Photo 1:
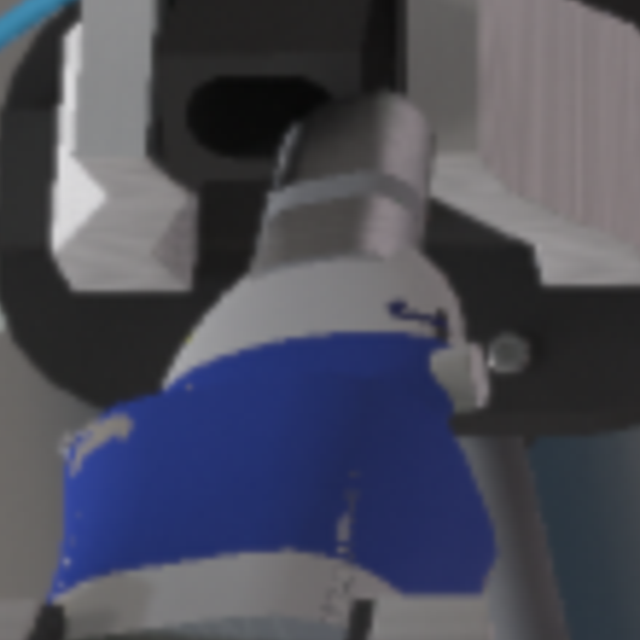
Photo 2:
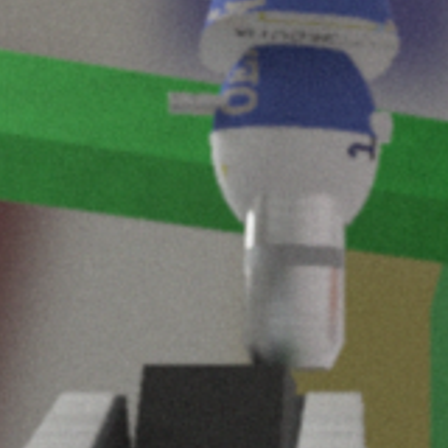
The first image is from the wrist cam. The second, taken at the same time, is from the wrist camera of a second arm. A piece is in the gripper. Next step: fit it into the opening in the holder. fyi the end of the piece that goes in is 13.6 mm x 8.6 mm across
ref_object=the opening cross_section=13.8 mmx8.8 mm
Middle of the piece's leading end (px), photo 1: [365, 123]
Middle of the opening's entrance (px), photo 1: [262, 117]
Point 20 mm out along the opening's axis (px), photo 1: [224, 250]
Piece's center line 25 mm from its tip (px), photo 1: [324, 317]
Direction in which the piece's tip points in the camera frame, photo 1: [0.02, -0.52, 0.86]
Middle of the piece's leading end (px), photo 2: [292, 369]
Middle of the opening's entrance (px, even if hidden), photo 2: [222, 374]
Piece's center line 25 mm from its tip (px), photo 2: [296, 185]
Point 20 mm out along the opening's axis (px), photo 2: [235, 228]
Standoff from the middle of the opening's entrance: 0.5 mm
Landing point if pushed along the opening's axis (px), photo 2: [291, 373]
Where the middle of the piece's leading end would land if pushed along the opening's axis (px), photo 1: [366, 120]

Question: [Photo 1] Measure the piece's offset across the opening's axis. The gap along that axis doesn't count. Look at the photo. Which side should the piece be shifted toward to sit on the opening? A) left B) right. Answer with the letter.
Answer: A

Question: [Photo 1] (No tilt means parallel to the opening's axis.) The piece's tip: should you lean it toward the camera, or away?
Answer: away

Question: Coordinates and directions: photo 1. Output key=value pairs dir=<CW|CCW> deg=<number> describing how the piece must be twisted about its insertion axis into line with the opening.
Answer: dir=CW deg=13

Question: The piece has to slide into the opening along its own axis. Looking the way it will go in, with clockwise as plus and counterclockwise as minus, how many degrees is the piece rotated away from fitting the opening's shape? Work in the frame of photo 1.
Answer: -13°

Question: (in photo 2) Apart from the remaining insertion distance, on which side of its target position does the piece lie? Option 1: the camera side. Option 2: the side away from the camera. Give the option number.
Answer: 1

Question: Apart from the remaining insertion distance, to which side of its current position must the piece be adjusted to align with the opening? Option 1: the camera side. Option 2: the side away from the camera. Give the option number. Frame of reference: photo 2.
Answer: 2

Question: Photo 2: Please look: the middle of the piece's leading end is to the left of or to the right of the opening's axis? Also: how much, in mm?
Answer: Right, 9.0 mm

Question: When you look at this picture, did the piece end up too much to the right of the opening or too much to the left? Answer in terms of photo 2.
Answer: right
